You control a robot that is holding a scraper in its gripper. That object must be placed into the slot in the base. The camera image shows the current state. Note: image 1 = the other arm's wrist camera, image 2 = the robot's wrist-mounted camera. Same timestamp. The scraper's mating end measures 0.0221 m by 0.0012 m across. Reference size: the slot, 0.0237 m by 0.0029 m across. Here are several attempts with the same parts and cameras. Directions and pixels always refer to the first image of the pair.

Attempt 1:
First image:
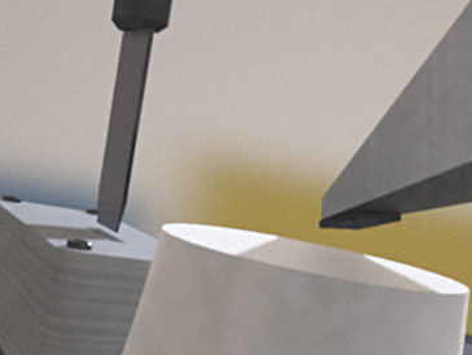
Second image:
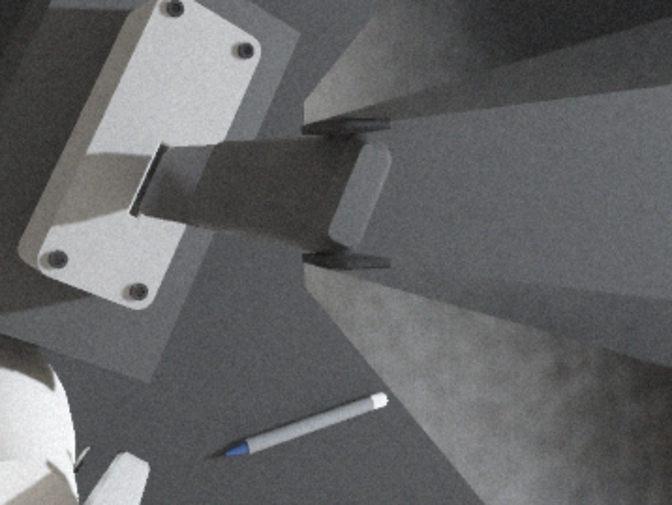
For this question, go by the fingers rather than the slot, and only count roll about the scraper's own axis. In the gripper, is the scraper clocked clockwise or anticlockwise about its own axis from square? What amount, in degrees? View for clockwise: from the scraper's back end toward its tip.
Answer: Clockwise, 25 deg
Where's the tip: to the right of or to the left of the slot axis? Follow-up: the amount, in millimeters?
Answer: Right, 0.3 mm
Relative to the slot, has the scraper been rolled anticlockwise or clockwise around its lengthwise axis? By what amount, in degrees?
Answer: 0 deg
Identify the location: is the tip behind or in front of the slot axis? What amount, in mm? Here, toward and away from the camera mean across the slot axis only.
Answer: Behind, 0.1 mm
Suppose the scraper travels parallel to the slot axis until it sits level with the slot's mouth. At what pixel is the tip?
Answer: (105, 234)
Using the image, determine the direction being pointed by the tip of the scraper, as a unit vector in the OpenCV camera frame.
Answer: [-0.21, 0.97, 0.16]
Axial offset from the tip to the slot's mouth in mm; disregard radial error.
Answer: 1.9 mm

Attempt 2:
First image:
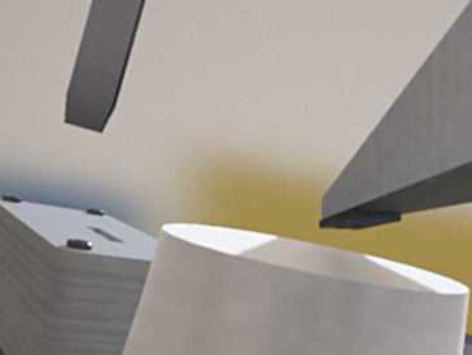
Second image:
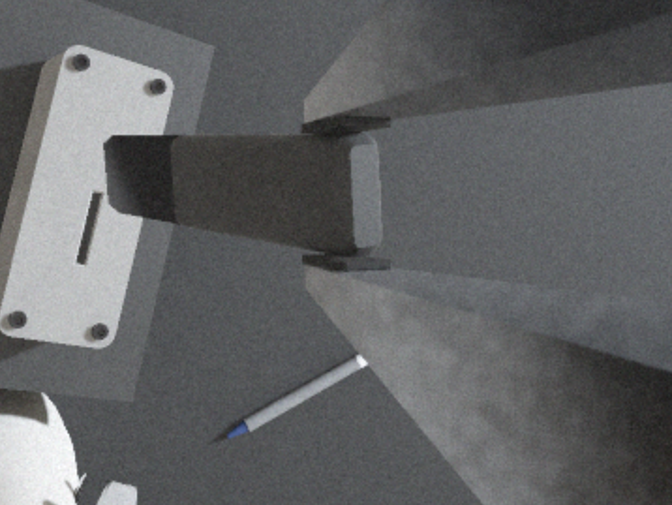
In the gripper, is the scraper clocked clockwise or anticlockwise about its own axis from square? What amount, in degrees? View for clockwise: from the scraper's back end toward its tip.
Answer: Anticlockwise, 6 deg
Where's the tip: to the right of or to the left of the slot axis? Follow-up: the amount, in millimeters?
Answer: Left, 9.8 mm
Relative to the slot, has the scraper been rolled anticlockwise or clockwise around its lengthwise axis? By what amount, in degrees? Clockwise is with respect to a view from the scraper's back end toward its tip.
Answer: Anticlockwise, 19 deg
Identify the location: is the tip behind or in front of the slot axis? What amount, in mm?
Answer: Behind, 14.8 mm
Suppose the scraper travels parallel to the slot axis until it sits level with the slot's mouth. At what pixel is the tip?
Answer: (68, 222)
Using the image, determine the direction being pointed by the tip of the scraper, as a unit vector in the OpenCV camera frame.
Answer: [-0.30, 0.95, 0.09]
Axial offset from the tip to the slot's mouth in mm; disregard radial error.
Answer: 26.6 mm

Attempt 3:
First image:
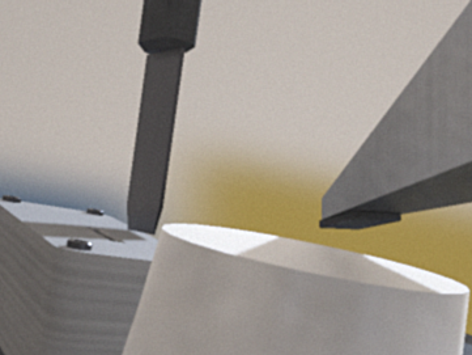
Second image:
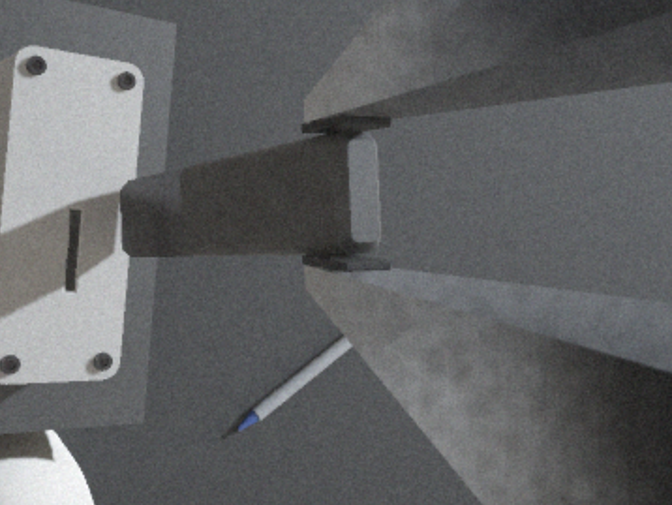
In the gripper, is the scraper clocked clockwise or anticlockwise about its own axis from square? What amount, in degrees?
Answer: 0 deg
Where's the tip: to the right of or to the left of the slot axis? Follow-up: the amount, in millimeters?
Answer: Right, 9.4 mm
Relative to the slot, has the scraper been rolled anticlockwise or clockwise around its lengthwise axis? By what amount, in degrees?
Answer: Anticlockwise, 5 deg
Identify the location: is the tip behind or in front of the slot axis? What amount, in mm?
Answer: Behind, 13.4 mm
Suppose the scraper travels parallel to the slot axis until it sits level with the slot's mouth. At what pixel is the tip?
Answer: (140, 235)
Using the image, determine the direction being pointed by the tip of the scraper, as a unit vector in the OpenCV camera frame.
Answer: [-0.16, 0.98, 0.09]
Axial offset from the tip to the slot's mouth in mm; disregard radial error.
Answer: 0.9 mm

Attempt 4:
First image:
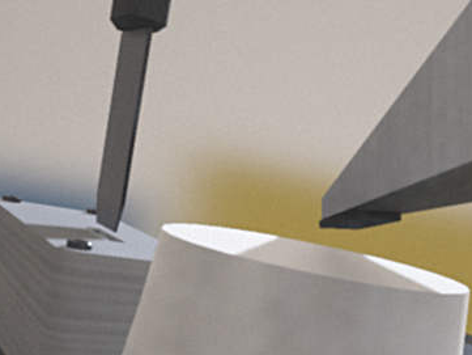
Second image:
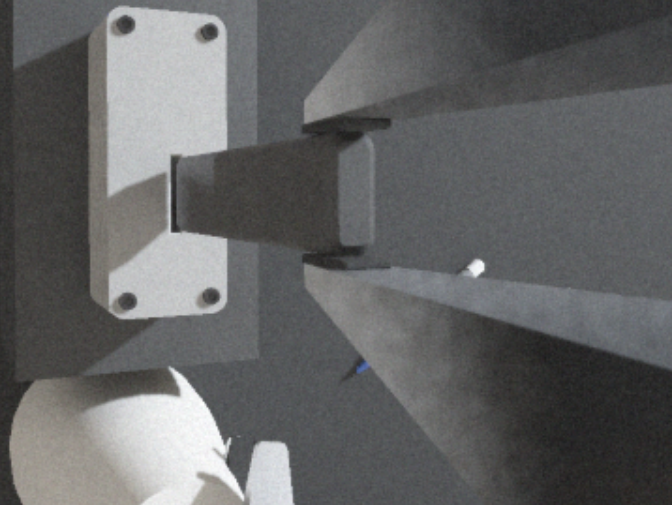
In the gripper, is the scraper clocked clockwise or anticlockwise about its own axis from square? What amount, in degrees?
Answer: 0 deg
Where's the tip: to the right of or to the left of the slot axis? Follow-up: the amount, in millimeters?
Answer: 0.0 mm
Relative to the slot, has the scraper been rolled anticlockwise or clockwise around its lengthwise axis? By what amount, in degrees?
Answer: 0 deg
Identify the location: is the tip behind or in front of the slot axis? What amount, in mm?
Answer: 0.0 mm
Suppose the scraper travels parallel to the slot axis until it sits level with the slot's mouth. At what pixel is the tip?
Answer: (104, 234)
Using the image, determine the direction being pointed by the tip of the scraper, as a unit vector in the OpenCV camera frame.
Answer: [-0.21, 0.97, 0.15]
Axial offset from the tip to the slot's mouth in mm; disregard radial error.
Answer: 1.9 mm

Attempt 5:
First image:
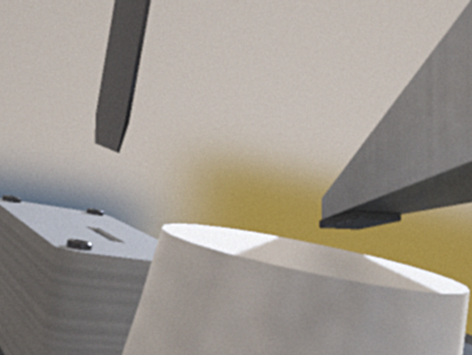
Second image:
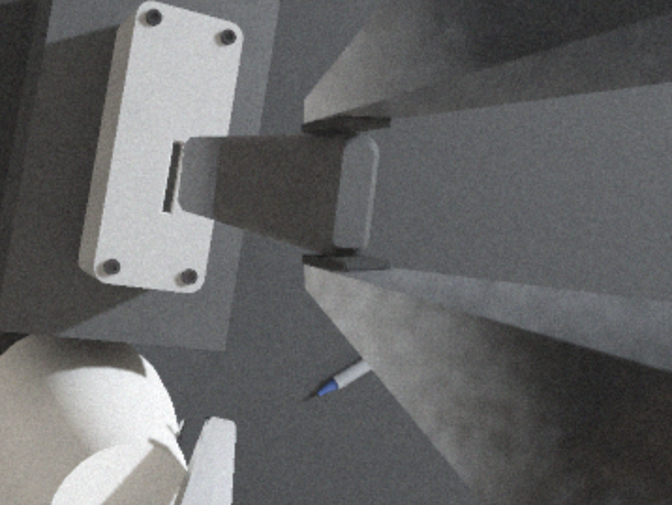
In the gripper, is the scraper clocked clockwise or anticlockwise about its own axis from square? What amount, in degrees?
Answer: Clockwise, 6 deg
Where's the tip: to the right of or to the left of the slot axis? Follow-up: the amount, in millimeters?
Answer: Left, 2.9 mm
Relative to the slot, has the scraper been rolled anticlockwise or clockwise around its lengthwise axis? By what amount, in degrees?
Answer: Anticlockwise, 4 deg
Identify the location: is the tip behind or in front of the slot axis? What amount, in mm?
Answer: In front, 0.4 mm
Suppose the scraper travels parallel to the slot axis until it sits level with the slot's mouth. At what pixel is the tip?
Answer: (93, 232)
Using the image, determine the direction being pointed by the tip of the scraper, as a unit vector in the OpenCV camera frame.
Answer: [-0.24, 0.95, 0.20]
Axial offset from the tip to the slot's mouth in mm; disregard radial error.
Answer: 22.7 mm

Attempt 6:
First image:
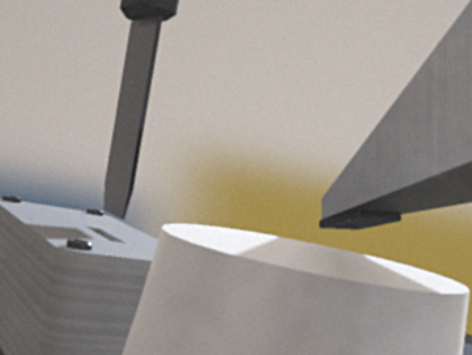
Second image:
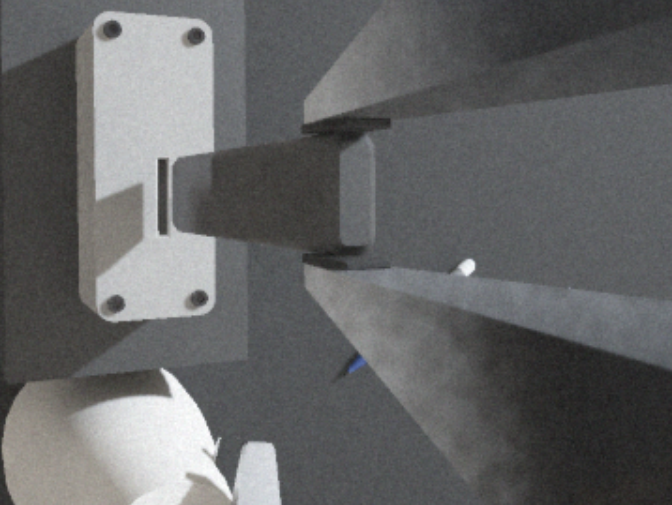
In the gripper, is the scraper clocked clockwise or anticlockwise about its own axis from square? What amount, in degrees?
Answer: 0 deg
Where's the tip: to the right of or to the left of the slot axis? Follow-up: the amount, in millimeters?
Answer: Right, 1.5 mm
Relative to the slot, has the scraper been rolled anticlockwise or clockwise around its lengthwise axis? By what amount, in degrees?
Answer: 0 deg
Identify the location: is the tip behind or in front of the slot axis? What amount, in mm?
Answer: Behind, 1.4 mm
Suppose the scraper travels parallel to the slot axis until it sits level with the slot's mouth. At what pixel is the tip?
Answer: (110, 234)
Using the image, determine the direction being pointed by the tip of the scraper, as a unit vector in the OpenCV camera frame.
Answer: [-0.21, 0.97, 0.15]
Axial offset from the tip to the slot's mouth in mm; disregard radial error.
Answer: 5.5 mm
